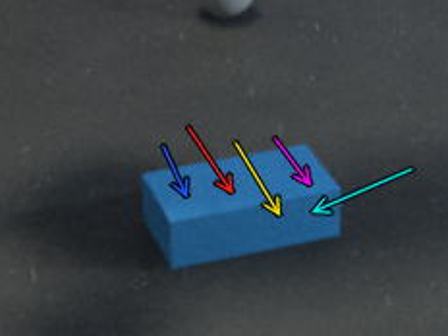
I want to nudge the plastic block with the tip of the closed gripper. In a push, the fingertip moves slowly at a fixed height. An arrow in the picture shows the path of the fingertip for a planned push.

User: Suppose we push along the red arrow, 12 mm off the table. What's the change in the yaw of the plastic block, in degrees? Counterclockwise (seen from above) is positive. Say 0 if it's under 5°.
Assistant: 0
